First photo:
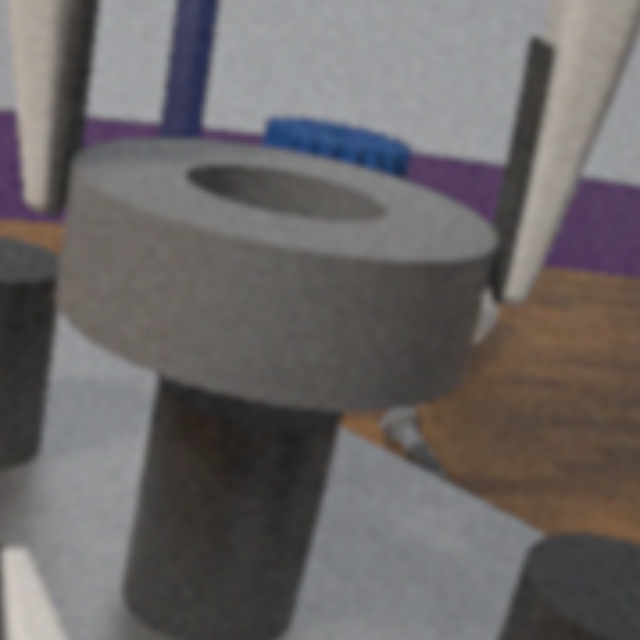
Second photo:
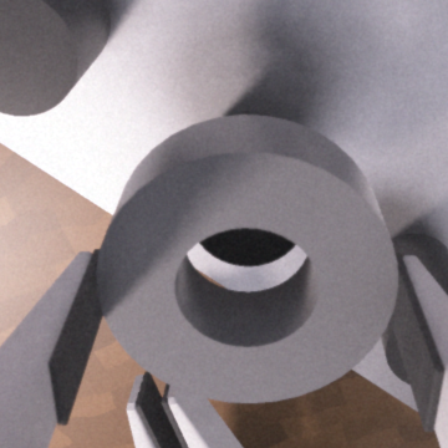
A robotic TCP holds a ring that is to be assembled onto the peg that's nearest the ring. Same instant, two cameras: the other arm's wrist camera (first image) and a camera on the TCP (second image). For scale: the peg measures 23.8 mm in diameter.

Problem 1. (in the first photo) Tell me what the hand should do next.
It's lined up and straight, so push it straight on.
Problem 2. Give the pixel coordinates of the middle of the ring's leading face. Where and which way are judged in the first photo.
(262, 324)
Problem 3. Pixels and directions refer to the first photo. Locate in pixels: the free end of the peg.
(251, 388)
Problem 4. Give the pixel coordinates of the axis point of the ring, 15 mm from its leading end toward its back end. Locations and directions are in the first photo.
(284, 205)
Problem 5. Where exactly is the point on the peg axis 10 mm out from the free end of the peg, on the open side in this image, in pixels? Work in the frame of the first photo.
(266, 312)
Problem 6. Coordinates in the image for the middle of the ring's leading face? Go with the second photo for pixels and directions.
(247, 239)
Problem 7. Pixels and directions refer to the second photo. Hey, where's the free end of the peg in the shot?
(248, 217)
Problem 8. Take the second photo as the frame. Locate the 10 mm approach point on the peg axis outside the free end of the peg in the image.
(247, 243)
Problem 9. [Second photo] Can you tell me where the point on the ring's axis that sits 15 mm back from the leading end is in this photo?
(246, 284)
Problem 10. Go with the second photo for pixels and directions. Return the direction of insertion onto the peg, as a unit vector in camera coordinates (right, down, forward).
[0.02, -0.44, 0.90]
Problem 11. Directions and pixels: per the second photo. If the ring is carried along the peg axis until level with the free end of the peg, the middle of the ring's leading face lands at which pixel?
(247, 218)
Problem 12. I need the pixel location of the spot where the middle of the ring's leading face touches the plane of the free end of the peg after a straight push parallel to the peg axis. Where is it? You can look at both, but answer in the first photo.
(250, 388)
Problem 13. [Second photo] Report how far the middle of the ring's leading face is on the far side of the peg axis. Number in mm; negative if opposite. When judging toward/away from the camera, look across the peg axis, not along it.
0
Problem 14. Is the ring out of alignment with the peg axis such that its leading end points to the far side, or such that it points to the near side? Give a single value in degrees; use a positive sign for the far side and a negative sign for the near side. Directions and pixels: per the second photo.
0
